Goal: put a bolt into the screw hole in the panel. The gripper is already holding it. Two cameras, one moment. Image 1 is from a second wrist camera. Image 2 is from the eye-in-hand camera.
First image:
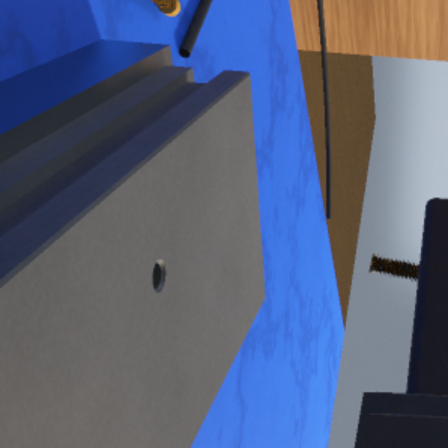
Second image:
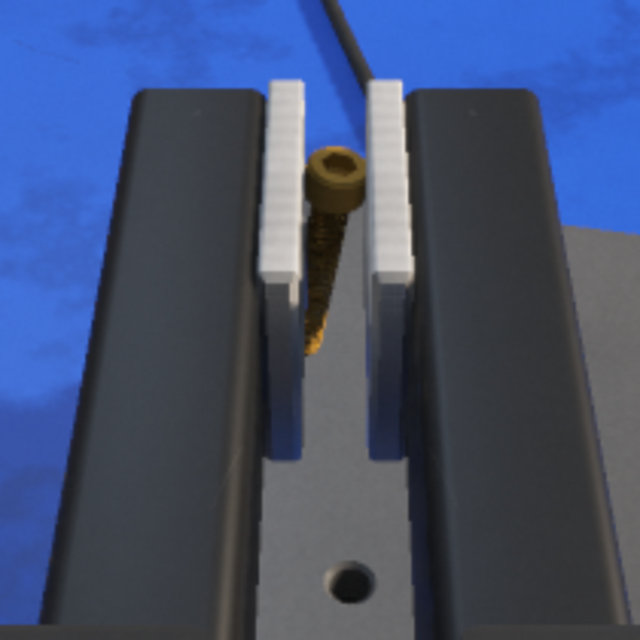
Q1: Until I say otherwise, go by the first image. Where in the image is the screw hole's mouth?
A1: (159, 276)
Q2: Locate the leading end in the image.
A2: (370, 263)
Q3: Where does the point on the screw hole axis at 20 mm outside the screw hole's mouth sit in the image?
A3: (299, 285)
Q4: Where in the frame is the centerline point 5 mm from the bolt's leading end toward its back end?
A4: (405, 269)
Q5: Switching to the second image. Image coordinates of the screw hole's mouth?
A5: (350, 582)
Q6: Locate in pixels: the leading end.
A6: (301, 343)
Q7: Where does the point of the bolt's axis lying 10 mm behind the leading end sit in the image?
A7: (320, 252)
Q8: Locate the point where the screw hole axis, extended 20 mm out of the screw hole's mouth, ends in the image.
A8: (351, 438)
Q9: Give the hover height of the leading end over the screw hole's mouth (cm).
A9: 3.0
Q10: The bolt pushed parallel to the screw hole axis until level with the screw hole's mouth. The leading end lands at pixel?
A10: (306, 572)
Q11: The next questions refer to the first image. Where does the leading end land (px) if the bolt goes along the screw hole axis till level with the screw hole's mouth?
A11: (156, 249)
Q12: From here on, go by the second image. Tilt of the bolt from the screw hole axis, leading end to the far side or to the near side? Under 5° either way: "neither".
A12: neither
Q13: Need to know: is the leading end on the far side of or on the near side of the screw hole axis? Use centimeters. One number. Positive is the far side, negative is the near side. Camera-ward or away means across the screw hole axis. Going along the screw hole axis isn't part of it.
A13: 0.1
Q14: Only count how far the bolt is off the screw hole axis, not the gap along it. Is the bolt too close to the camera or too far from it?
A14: Too far
